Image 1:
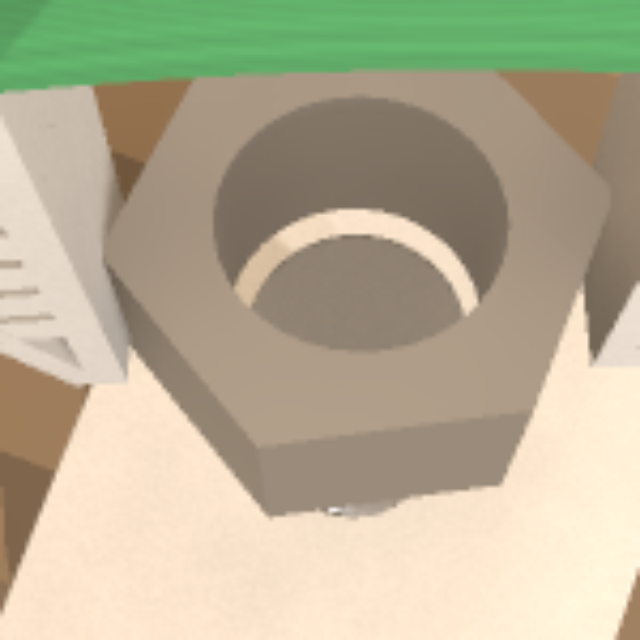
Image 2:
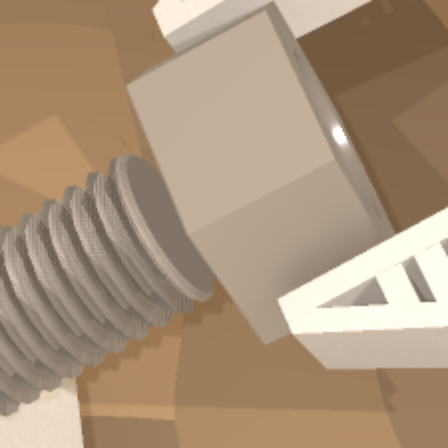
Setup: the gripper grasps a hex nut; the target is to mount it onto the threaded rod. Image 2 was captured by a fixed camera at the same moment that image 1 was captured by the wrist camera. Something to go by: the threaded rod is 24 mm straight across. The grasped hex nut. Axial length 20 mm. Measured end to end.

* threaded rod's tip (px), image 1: [356, 334]
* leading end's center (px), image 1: [355, 318]
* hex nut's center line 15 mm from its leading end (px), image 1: [359, 246]
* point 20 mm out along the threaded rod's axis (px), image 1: [359, 261]
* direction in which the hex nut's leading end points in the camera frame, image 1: [-0.08, 0.21, 0.97]
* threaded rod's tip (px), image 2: [171, 223]
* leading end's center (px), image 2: [203, 202]
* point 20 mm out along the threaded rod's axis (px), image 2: [294, 149]
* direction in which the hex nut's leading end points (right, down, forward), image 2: [-0.87, 0.44, 0.22]
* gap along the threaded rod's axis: 5.5 mm
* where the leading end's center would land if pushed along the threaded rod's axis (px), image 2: [170, 221]
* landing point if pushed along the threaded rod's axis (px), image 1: [354, 335]
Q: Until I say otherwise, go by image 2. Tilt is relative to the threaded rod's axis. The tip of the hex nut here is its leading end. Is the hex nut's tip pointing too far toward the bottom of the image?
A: No
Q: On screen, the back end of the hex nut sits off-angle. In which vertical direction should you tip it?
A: Up
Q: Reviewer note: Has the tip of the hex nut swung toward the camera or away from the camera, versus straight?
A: The tip has swung 4.2° toward the camera.
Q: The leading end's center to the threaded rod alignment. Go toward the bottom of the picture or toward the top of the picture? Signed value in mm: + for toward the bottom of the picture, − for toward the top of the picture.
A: 0.3
